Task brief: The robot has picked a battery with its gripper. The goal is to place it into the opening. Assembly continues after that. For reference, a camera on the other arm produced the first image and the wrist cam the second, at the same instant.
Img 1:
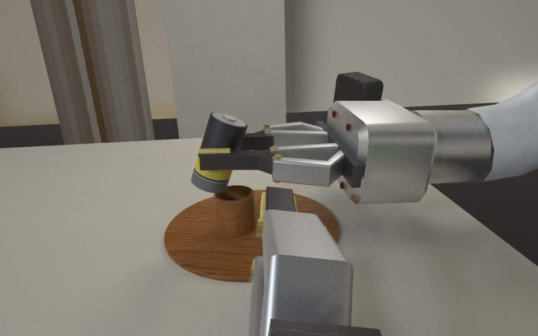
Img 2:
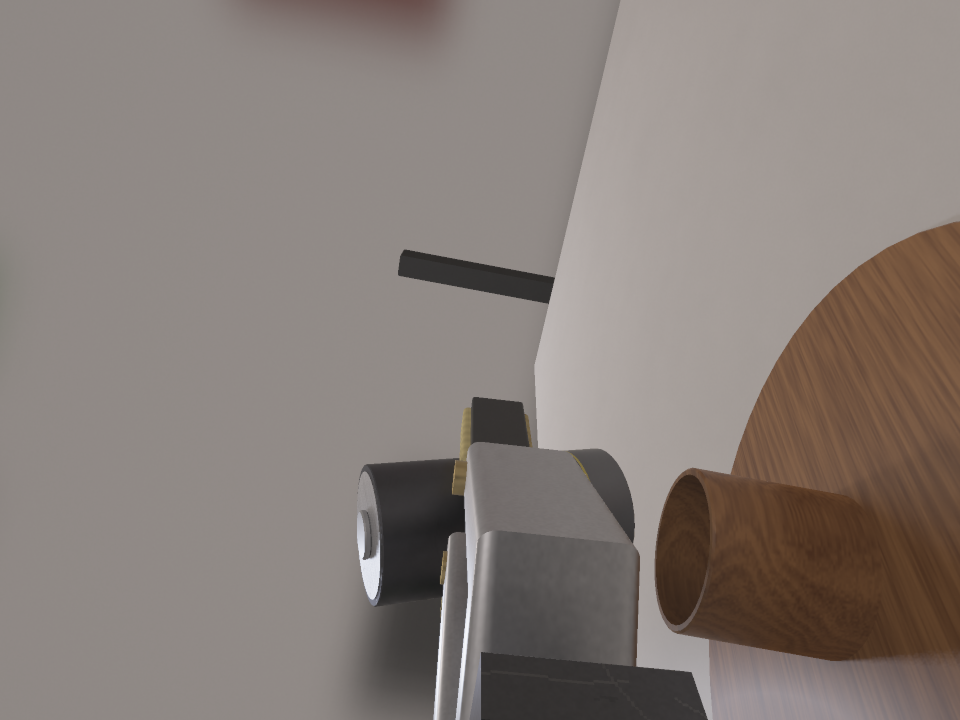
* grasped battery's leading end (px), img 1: [208, 184]
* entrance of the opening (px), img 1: [233, 192]
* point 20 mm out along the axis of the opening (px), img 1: [232, 167]
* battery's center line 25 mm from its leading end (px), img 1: [218, 152]
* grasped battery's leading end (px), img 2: [602, 509]
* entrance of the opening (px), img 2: [680, 547]
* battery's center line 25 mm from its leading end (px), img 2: [492, 521]
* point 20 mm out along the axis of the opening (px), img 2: [574, 528]
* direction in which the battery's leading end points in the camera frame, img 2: [0.94, -0.02, 0.33]
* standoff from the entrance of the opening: 11 mm
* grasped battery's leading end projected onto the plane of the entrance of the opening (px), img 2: [653, 519]
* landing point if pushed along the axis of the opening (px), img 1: [210, 198]
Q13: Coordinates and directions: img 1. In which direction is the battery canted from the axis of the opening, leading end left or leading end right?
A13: left
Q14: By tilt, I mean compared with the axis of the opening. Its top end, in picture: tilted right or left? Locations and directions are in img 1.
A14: right
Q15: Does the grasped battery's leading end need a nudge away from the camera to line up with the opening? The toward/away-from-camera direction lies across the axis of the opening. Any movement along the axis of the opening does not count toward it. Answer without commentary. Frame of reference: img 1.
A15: yes
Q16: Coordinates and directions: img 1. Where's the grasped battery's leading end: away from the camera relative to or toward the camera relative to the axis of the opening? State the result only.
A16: toward
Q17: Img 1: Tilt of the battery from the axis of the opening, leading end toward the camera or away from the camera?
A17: away
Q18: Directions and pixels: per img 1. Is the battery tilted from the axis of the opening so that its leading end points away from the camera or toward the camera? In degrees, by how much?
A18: 4 degrees away
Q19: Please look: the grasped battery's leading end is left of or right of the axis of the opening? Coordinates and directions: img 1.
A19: left
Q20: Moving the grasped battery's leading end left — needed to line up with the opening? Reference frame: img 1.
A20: no
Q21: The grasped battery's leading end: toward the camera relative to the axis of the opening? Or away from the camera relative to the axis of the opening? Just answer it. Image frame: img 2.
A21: away
